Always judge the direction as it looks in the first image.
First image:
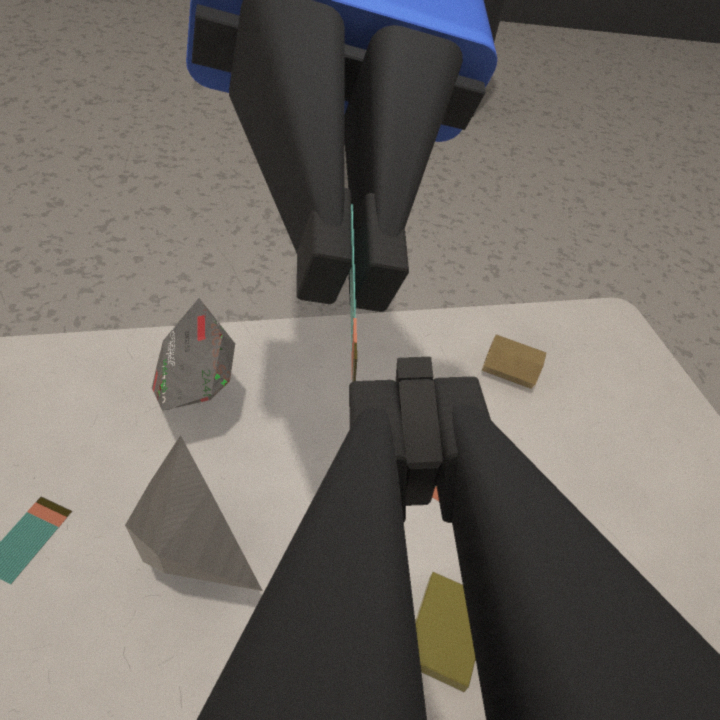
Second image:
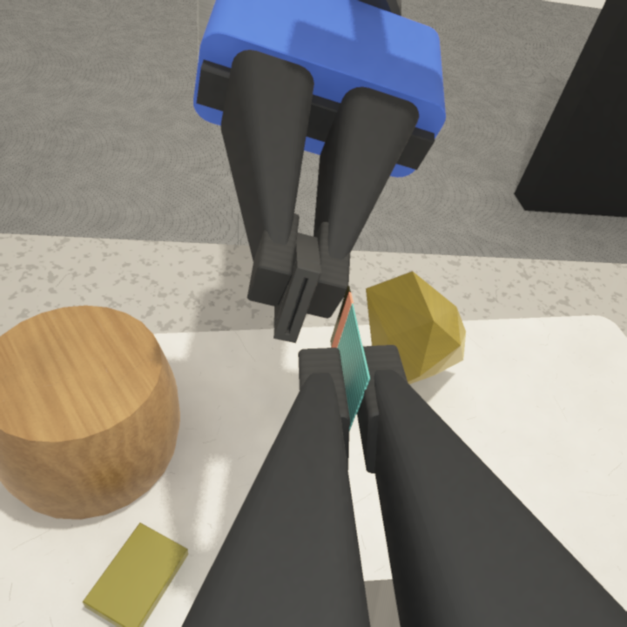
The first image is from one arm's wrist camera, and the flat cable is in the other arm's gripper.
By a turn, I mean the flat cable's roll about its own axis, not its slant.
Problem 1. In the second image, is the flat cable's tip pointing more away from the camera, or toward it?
Away
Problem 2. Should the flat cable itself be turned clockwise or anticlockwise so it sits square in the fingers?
Clockwise
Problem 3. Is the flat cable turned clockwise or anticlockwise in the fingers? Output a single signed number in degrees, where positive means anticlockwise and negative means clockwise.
15
